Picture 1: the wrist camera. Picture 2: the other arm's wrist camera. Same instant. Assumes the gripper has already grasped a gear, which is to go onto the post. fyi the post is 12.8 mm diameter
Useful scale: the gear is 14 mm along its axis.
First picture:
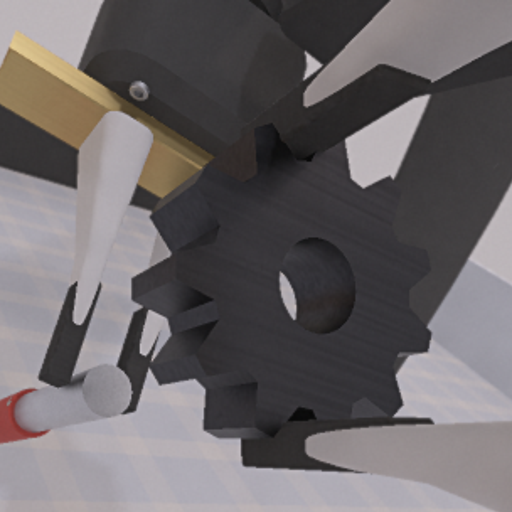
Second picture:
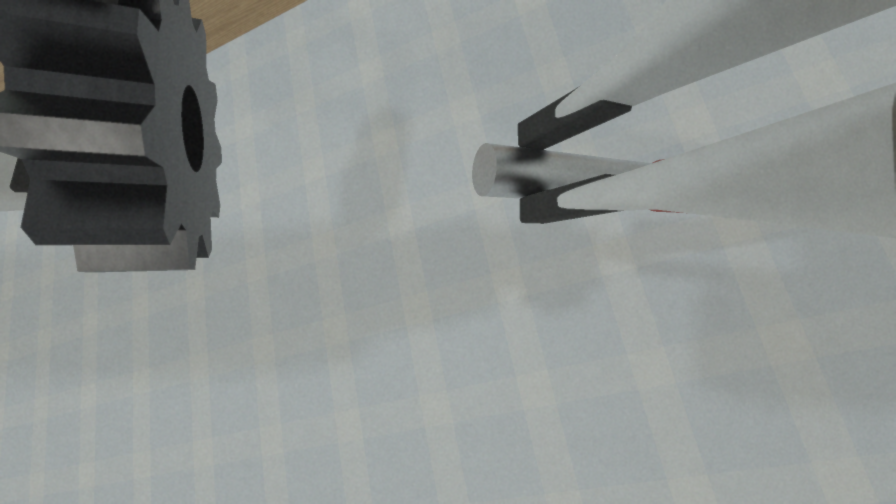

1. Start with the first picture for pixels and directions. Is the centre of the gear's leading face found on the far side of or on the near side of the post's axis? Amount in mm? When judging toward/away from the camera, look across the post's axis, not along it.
far side, 4.6 mm

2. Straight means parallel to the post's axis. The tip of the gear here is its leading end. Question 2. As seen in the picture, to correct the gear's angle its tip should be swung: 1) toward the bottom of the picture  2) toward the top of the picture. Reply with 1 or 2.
1

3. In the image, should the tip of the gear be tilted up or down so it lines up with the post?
down

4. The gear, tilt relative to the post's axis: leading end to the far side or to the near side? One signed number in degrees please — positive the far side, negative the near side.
1
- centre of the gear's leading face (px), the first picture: (262, 304)
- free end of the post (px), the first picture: (107, 390)
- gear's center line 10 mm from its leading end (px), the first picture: (302, 291)
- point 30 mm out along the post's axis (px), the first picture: (167, 372)
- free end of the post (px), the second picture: (483, 169)
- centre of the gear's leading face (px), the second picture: (193, 129)
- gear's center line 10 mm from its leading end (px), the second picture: (117, 123)
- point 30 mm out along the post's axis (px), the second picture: (358, 158)
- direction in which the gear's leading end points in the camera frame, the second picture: [0.93, -0.01, 0.37]
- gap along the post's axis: 58.0 mm
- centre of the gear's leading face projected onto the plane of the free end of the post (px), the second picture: (499, 161)
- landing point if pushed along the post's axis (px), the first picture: (116, 361)

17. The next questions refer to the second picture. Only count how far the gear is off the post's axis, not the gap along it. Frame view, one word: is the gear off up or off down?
up

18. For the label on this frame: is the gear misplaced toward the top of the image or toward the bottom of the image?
Top
